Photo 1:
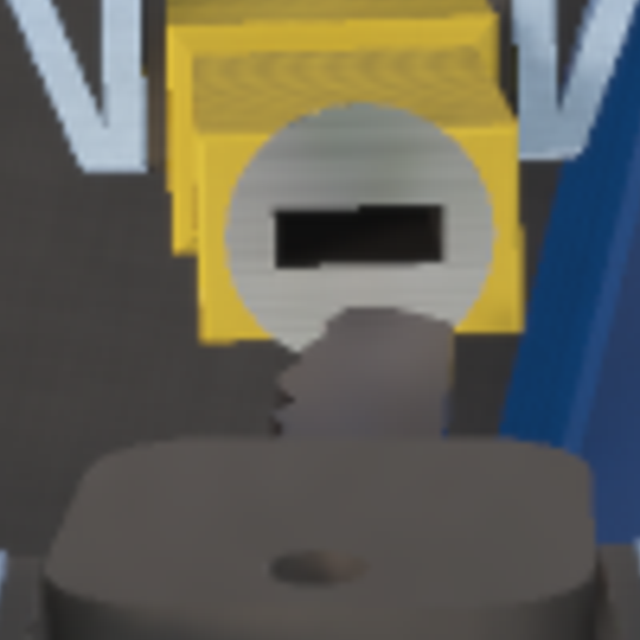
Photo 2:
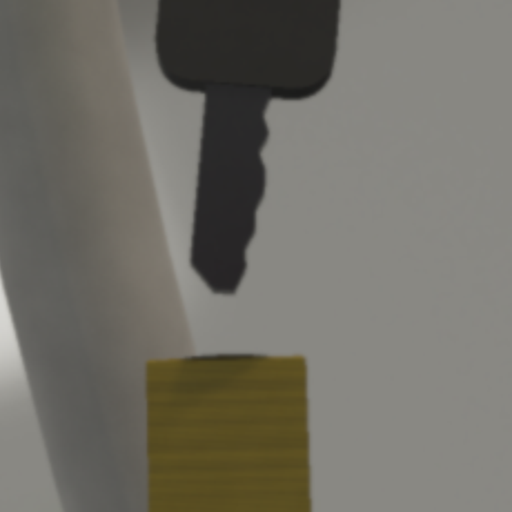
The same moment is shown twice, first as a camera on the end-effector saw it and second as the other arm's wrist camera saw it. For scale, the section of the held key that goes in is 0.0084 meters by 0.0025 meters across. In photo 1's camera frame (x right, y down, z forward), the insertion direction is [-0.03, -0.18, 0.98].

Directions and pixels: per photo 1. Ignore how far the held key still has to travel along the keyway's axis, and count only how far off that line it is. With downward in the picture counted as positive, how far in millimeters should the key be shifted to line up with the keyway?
-2.9 mm
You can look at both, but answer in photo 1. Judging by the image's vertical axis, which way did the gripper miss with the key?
Down
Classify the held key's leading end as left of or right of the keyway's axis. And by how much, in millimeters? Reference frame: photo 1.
Right, 0.1 mm
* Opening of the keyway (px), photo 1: (359, 235)
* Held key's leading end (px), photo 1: (372, 332)
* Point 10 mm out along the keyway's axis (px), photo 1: (371, 281)
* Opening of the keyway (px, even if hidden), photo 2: (226, 365)
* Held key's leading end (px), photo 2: (224, 292)
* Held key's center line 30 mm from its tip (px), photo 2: (246, 43)
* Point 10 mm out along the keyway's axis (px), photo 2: (223, 278)
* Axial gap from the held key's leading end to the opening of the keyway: 9.1 mm
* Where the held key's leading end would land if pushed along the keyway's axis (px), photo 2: (226, 369)
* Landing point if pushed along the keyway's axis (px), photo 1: (361, 288)
